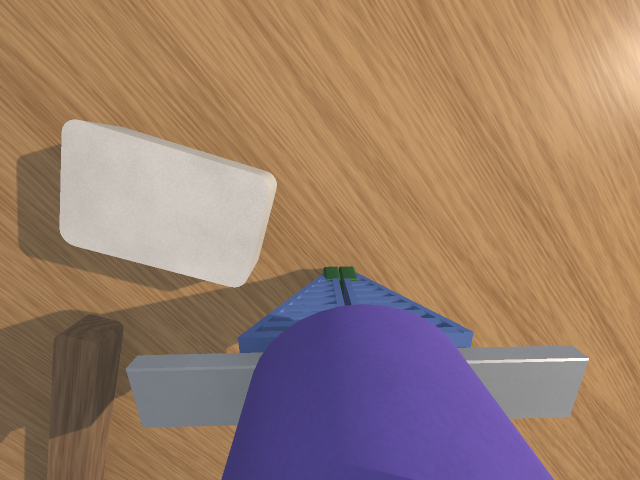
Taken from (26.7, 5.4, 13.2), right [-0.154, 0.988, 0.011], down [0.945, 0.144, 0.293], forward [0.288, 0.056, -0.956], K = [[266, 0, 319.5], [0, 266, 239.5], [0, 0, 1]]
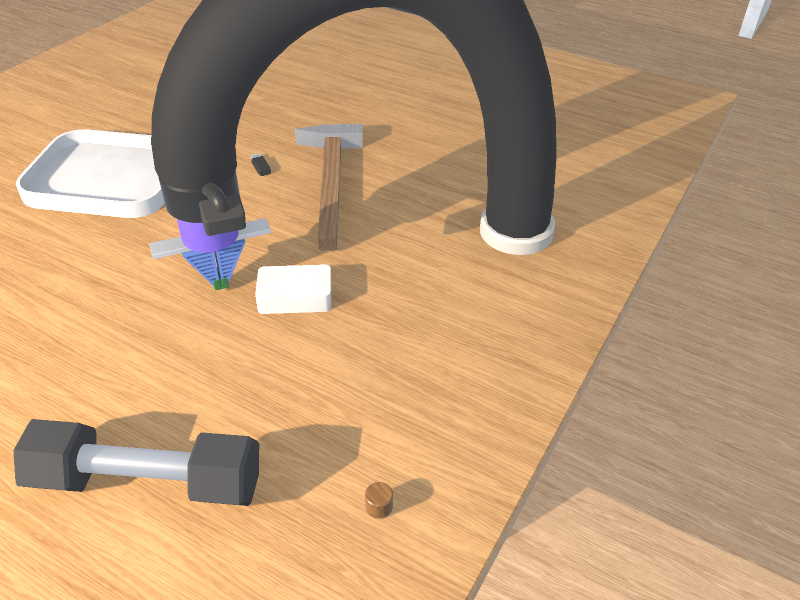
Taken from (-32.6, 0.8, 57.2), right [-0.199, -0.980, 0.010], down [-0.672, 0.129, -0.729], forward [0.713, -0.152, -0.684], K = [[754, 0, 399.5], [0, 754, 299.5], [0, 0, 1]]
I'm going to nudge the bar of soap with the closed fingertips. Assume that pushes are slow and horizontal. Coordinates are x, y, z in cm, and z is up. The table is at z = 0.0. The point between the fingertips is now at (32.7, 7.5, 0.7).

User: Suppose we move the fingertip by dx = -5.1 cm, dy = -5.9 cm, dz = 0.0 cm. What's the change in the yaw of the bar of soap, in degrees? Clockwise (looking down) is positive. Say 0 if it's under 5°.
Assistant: -31
